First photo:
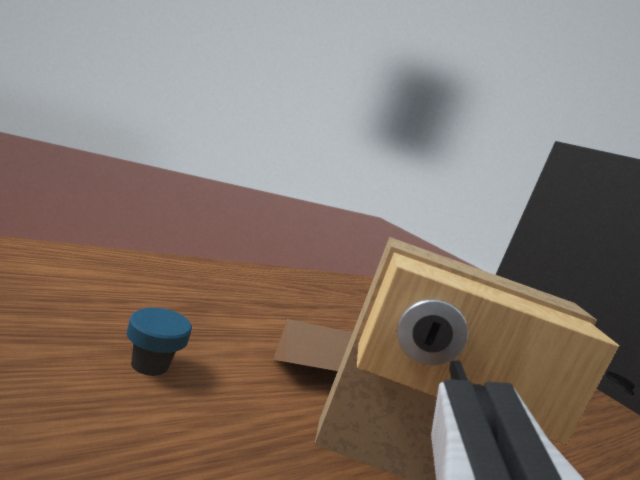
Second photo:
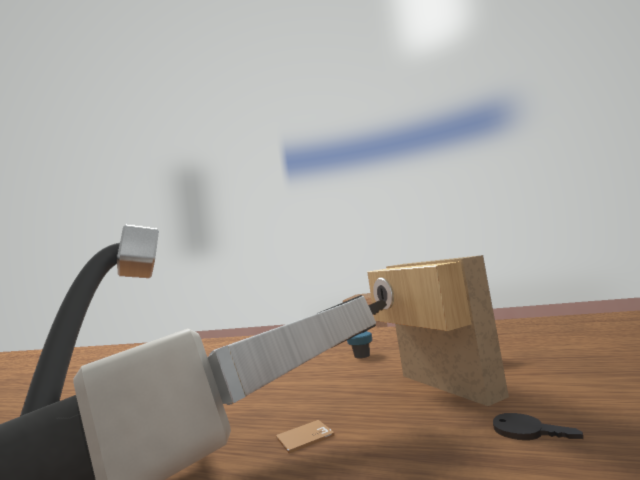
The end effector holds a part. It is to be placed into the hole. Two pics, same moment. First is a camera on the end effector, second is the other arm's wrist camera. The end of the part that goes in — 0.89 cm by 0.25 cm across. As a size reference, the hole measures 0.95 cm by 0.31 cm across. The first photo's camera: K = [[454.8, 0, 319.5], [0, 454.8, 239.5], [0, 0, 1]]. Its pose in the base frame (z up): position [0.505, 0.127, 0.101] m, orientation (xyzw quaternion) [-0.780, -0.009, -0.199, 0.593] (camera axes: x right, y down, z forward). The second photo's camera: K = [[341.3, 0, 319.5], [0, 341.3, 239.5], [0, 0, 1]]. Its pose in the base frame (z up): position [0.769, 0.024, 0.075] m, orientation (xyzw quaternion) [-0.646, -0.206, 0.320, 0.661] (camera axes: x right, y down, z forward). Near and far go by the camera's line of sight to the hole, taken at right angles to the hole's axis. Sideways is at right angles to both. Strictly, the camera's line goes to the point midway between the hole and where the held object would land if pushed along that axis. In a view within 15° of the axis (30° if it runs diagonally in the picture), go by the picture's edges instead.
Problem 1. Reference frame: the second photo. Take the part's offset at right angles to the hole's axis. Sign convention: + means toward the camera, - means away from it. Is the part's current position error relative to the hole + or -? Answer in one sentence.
The error is +.
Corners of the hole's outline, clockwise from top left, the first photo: x=433, y=321, x=441, y=324, x=431, y=346, x=423, y=343
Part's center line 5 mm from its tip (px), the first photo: x=456, y=374
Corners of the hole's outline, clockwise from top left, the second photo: x=380, y=288, x=382, y=288, x=384, y=299, x=381, y=299
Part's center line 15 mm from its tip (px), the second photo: x=371, y=309
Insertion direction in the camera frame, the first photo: [0.11, -0.19, 0.98]
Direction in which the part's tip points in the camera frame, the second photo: [0.81, -0.22, 0.55]
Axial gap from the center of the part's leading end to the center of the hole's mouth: 5.2 mm

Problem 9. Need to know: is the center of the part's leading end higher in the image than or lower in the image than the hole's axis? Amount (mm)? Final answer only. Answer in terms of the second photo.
Lower, 8.3 mm

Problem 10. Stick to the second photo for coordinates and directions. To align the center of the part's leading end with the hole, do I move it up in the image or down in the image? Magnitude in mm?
Up, 8.3 mm
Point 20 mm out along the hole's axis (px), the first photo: x=440, y=357
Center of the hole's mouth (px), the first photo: x=432, y=333
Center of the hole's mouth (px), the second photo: x=382, y=293
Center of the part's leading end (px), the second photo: x=385, y=303

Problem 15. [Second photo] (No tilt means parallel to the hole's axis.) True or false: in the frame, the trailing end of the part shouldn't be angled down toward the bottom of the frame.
True

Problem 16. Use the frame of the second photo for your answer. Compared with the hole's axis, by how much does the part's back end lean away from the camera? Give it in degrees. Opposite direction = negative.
-6

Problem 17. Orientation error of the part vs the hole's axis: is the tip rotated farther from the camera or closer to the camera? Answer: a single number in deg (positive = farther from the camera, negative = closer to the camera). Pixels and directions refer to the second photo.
6
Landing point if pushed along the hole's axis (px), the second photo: x=390, y=302
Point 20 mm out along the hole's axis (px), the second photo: x=362, y=297
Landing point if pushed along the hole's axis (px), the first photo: x=450, y=359

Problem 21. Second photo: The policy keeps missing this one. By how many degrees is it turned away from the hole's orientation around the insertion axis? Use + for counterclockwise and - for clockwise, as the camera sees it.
16°

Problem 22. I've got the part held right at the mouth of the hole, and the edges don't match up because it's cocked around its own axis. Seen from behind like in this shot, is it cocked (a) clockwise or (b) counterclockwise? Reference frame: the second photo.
b
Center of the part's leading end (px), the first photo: x=452, y=365

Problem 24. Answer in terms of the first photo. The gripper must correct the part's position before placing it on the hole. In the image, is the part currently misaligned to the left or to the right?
To the right
